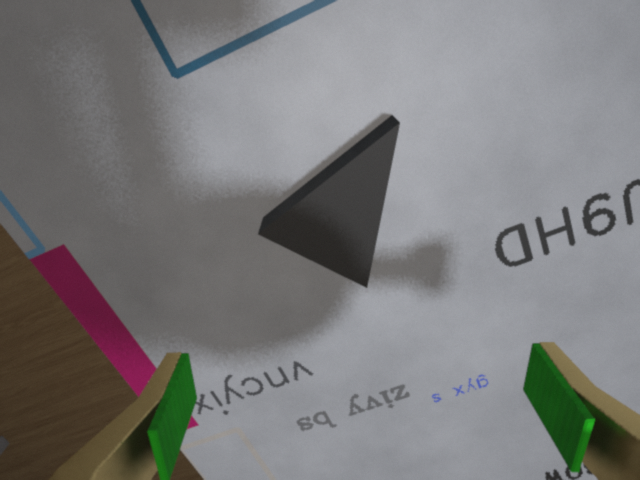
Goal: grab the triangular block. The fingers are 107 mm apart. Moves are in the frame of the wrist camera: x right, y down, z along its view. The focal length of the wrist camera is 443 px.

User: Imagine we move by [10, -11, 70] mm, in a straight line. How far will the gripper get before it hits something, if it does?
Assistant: All the way

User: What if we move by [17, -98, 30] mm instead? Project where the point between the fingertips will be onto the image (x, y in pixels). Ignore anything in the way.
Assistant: [397, 95]

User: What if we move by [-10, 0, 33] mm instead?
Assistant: [325, 346]

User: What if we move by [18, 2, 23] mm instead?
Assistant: [401, 358]

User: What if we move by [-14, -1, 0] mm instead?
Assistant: [315, 366]

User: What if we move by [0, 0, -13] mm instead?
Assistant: [363, 384]

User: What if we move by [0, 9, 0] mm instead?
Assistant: [359, 399]

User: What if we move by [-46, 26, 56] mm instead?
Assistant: [246, 391]
